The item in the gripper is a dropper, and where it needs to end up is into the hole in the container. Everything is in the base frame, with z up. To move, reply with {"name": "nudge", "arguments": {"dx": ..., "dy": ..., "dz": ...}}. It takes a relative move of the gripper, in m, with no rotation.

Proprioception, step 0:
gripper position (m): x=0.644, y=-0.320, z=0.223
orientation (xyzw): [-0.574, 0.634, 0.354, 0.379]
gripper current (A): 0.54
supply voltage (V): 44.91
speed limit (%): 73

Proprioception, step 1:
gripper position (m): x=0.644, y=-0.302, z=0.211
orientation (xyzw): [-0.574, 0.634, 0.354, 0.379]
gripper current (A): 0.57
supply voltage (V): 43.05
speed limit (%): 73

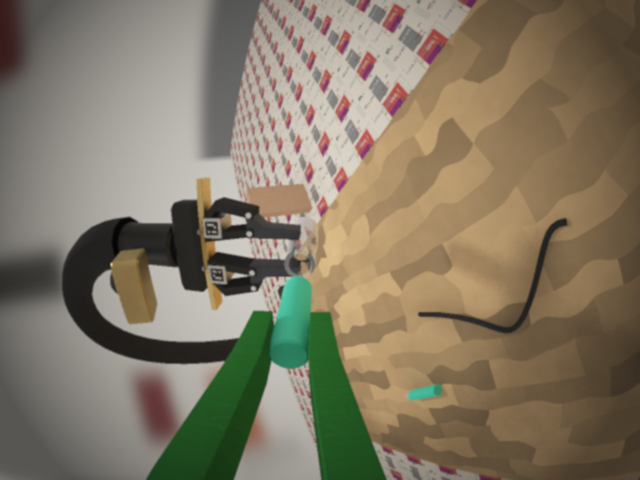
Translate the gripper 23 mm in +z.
{"name": "nudge", "arguments": {"dx": 0.000, "dy": 0.000, "dz": 0.023}}
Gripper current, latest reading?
0.57 A
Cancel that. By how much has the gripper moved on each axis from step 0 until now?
x=0.000, y=0.018, z=-0.012
